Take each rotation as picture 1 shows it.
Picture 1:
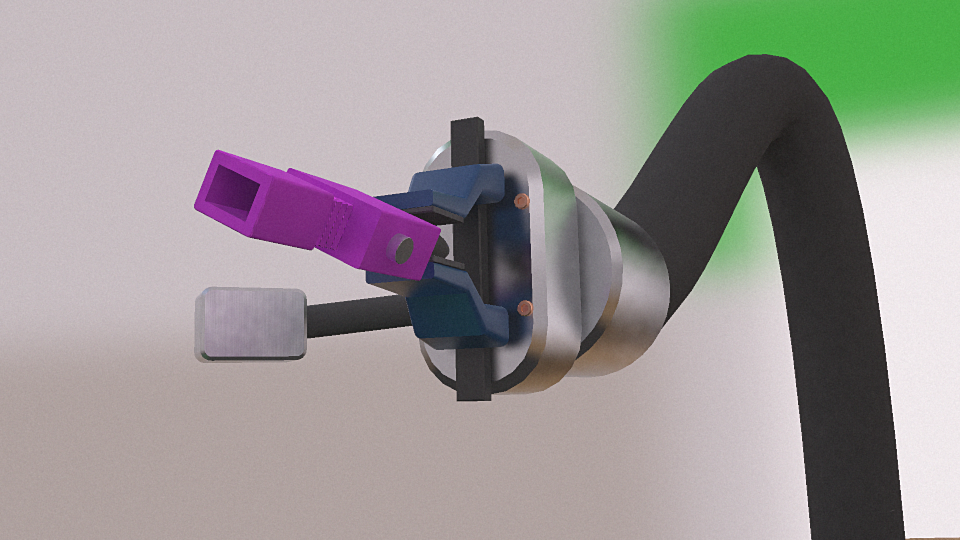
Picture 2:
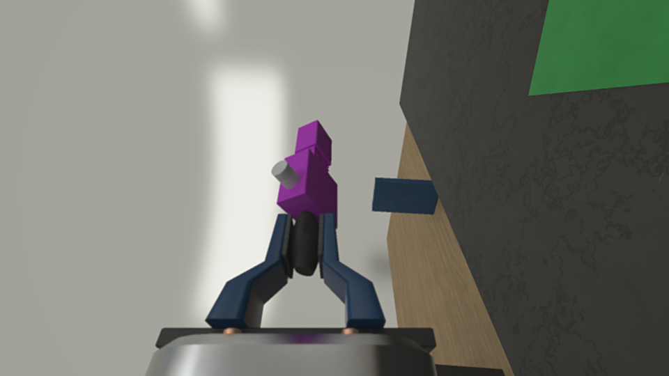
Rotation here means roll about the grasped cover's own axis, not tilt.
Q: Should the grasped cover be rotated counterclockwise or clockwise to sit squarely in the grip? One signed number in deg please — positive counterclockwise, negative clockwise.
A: 27
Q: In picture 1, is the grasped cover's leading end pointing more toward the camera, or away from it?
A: toward
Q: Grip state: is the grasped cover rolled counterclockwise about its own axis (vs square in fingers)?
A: no
